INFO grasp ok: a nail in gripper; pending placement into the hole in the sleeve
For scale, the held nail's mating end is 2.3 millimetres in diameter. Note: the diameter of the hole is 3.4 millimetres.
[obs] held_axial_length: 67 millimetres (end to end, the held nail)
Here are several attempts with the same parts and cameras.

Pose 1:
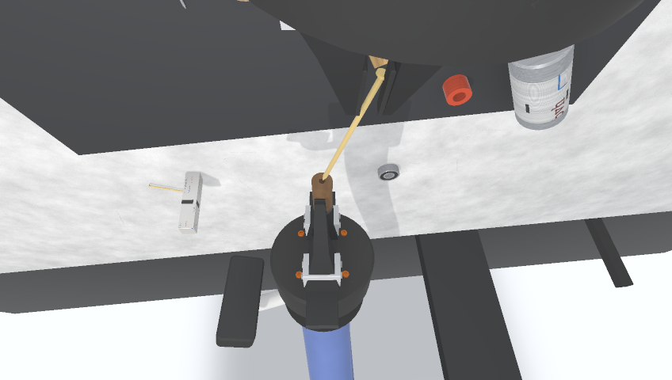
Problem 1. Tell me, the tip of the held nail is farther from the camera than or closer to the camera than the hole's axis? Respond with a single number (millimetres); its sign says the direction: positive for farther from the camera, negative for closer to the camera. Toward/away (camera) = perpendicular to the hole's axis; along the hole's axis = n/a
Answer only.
-6.9

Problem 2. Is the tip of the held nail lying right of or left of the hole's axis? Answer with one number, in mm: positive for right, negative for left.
0.5

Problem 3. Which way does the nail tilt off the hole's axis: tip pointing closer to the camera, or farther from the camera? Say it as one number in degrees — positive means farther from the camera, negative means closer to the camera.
1

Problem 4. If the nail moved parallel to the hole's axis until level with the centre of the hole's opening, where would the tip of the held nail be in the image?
(323, 191)

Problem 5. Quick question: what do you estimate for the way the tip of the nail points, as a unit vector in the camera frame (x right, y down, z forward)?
[-0.34, 0.52, 0.78]

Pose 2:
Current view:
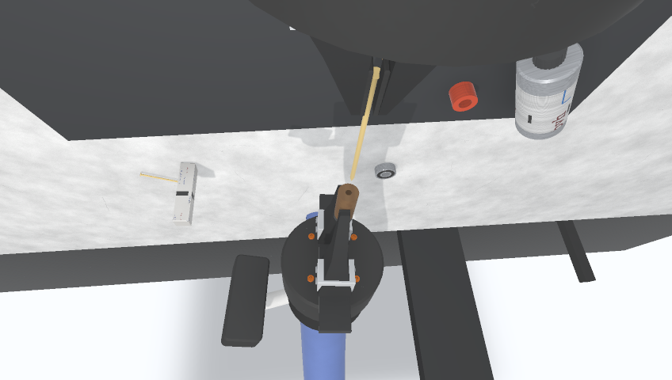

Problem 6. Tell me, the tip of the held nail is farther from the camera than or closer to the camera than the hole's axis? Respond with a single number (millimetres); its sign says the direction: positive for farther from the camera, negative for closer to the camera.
-0.1

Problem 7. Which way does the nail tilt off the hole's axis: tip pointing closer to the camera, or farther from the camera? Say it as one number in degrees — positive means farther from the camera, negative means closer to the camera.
0

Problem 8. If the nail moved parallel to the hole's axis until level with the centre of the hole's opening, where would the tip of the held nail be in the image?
(348, 192)

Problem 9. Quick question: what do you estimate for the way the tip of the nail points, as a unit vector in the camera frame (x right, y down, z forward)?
[-0.08, 0.53, 0.84]

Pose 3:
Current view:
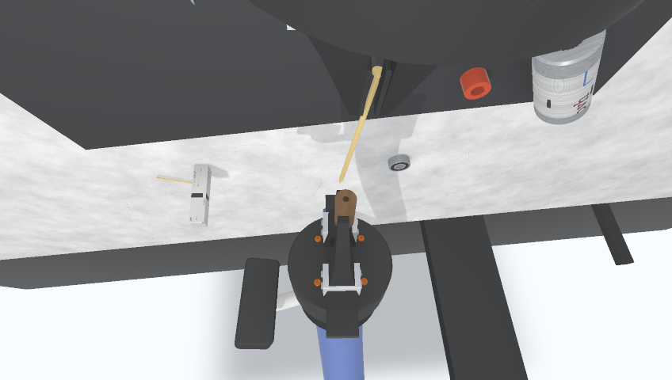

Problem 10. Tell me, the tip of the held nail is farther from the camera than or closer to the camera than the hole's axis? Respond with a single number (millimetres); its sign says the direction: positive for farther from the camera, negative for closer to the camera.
4.0

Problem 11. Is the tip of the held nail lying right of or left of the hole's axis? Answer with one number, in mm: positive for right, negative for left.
-3.5

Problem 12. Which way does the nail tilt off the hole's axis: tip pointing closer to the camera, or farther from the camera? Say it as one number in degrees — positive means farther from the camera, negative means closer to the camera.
-5

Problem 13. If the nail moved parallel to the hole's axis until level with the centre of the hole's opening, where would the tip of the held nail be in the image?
(339, 191)

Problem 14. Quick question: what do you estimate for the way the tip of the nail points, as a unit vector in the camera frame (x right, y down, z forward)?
[-0.19, 0.55, 0.81]

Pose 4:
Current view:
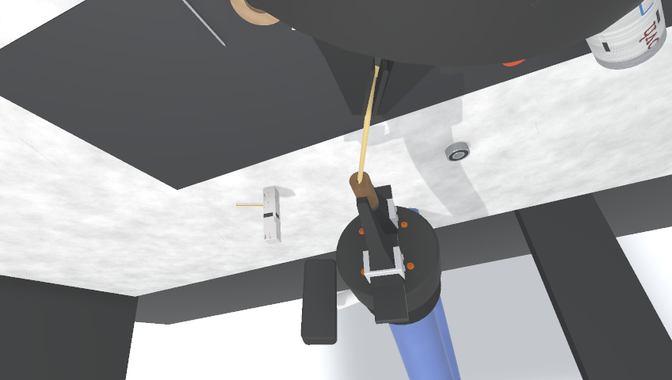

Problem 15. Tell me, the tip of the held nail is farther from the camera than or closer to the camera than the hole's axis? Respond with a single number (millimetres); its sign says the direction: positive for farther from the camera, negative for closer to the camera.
-9.2

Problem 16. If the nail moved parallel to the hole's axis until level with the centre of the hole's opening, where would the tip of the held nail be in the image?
(363, 193)

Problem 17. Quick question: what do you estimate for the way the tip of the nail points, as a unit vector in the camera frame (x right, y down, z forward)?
[-0.02, 0.56, 0.83]

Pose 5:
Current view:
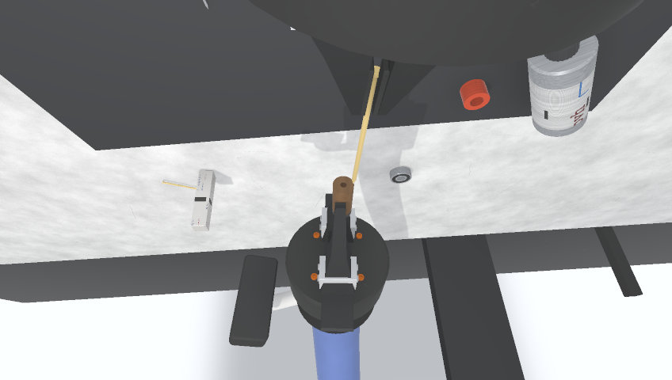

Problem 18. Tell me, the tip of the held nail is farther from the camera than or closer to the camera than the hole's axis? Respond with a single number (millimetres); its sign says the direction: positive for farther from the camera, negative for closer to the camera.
-4.8

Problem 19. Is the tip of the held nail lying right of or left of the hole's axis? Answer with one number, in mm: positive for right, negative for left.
5.1

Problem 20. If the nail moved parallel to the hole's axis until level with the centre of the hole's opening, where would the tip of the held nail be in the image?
(352, 192)

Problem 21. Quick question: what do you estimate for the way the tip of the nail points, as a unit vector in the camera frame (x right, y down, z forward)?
[-0.07, 0.56, 0.83]

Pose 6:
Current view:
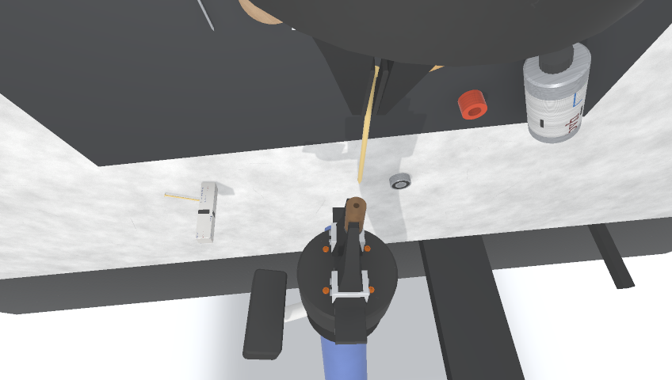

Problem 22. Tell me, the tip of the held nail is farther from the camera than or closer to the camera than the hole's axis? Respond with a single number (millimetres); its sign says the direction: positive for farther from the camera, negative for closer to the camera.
0.0

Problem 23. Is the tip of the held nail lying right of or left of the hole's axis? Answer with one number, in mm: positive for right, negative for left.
0.0

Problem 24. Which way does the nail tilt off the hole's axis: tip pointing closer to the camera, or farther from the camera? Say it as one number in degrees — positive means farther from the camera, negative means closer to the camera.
0

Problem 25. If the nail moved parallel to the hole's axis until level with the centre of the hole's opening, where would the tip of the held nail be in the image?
(356, 205)

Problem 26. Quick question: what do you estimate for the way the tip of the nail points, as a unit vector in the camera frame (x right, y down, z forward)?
[-0.02, 0.56, 0.83]

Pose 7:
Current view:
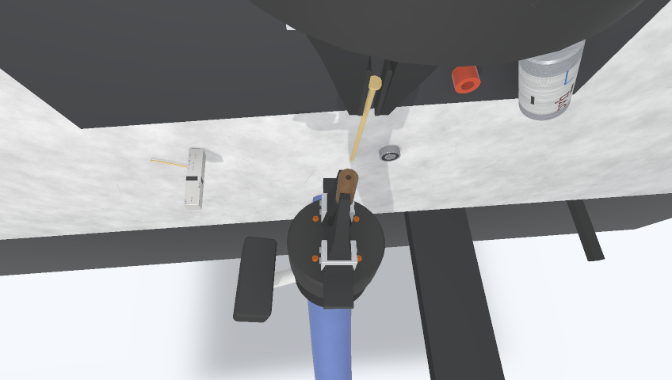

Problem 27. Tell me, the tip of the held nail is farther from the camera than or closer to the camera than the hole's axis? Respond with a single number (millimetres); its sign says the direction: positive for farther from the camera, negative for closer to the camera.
-0.1

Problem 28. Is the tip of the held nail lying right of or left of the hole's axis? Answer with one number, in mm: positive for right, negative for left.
0.0

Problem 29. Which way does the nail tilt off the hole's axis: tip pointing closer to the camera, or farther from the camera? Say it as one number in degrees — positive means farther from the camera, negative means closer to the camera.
10

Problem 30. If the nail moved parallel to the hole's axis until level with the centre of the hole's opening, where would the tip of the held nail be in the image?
(348, 177)

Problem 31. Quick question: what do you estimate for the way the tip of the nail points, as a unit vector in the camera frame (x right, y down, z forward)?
[-0.07, 0.31, 0.95]

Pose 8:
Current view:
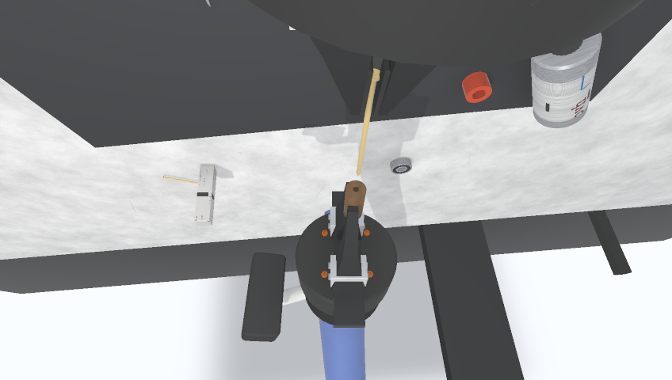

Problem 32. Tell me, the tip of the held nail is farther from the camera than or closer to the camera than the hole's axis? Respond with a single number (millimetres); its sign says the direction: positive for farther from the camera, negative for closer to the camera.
0.0

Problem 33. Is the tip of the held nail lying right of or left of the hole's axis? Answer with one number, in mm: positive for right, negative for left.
0.1

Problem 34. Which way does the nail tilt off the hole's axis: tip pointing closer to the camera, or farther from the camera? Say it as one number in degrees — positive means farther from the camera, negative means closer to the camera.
3

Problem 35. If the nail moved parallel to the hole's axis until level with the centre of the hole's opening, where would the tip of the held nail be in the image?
(356, 189)

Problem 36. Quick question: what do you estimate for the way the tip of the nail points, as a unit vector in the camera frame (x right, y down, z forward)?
[-0.02, 0.48, 0.88]
